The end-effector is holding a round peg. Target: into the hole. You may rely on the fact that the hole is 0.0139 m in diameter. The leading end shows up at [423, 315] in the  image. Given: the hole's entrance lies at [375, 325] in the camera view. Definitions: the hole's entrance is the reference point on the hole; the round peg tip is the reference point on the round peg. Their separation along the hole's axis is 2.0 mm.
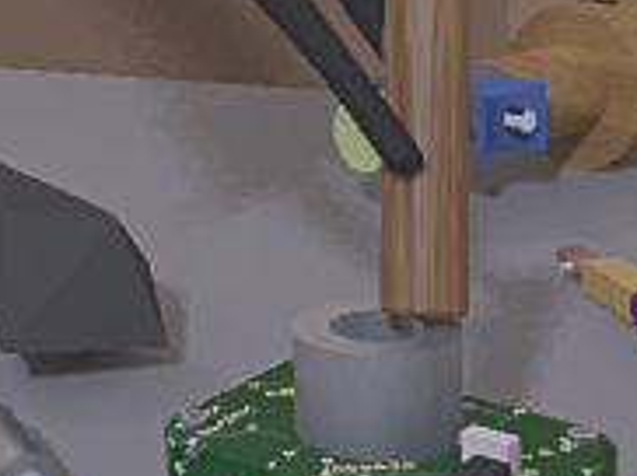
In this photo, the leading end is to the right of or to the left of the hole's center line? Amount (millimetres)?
7 mm right

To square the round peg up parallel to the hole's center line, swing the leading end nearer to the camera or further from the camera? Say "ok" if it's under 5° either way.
Further

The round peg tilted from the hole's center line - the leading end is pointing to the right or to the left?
Left

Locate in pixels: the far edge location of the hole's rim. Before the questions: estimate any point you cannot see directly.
[376, 310]

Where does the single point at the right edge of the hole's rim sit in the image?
[423, 327]

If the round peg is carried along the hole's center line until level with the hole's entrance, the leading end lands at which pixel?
[423, 327]

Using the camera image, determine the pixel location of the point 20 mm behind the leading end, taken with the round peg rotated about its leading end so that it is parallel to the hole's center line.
[419, 185]
